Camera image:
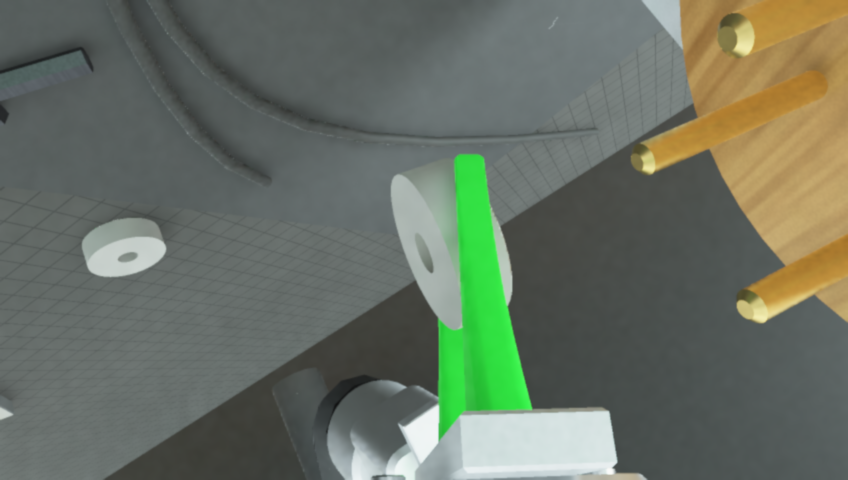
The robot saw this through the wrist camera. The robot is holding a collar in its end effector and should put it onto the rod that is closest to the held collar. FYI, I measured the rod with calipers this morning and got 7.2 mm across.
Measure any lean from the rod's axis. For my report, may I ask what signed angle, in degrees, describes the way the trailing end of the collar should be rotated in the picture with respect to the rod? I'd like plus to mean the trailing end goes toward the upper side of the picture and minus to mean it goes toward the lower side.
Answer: -2°
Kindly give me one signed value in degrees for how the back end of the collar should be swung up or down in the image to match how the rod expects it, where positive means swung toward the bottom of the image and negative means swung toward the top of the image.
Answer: +2°
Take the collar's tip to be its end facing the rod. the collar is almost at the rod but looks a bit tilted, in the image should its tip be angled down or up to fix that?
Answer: its tip should be angled up.
